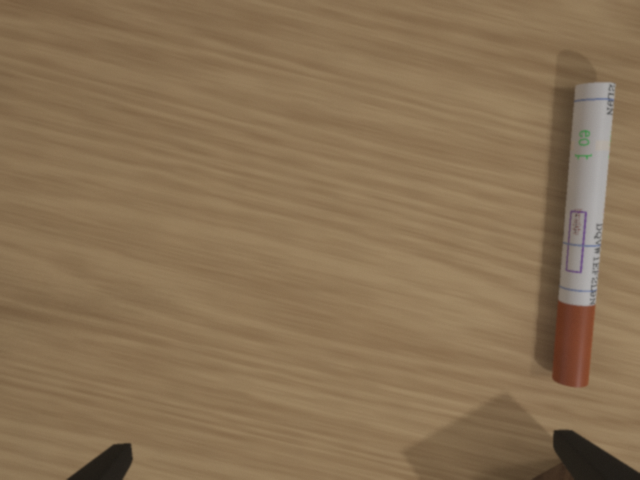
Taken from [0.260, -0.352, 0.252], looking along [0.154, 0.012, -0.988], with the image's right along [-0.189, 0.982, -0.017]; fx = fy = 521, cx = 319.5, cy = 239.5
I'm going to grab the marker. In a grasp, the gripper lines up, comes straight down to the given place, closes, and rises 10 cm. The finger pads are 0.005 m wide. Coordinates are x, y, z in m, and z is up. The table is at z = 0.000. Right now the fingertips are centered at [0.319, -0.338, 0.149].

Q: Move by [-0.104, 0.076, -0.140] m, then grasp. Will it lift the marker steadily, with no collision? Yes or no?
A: Yes
